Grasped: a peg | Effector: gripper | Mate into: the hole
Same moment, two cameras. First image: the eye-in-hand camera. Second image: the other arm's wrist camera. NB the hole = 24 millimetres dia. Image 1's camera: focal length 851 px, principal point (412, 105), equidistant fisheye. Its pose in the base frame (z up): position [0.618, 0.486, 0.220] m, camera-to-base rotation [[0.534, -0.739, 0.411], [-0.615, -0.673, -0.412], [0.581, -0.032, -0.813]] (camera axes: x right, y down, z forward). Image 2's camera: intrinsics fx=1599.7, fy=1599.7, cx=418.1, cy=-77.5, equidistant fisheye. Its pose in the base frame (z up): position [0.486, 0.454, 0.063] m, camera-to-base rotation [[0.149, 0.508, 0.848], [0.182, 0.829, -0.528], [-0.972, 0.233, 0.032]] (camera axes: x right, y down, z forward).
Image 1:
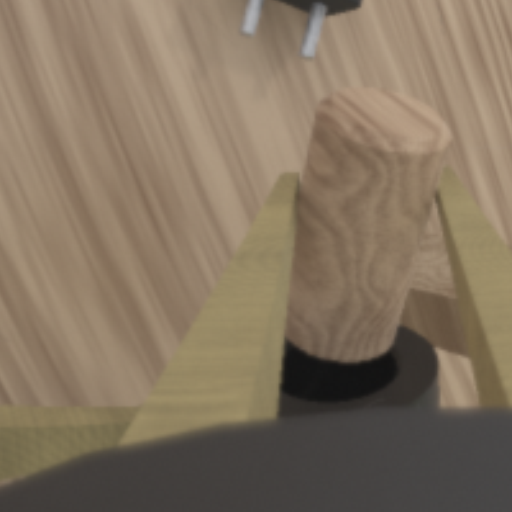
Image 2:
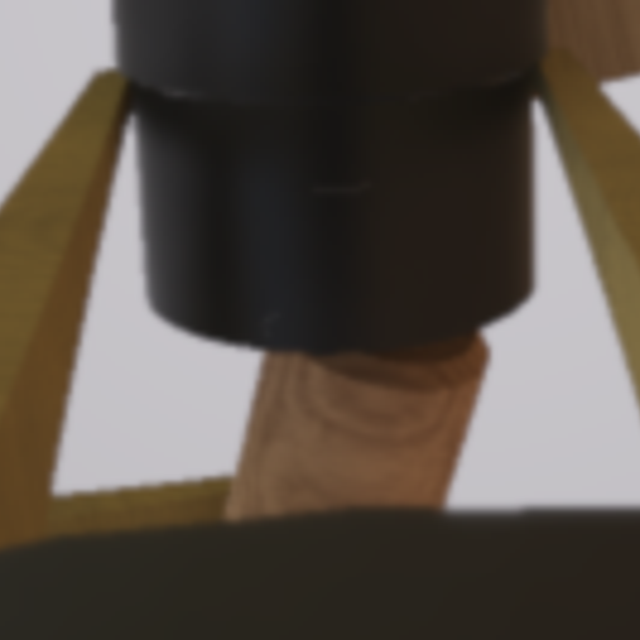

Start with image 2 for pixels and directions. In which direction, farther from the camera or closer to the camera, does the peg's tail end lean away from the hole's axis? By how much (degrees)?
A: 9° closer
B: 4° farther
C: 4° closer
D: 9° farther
D
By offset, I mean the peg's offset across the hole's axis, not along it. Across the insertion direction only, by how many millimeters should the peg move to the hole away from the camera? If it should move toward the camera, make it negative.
-3 mm
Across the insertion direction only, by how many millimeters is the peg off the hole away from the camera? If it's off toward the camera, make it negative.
+3 mm
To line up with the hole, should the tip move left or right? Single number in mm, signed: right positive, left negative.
-5
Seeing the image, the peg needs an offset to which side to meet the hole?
The left
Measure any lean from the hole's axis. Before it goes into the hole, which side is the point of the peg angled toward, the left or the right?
It's angled toward the right.
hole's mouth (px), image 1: (333, 364)
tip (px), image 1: (333, 329)
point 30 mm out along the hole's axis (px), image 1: (322, 217)
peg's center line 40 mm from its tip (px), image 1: (378, 144)
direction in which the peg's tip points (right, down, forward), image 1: [-0.24, 0.91, 0.35]
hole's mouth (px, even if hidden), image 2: (340, 283)
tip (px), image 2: (386, 314)
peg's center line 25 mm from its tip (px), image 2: (336, 503)
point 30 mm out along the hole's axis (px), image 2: (351, 542)
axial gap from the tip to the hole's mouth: 5 mm
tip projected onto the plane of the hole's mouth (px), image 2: (385, 272)
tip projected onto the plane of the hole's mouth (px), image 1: (334, 350)
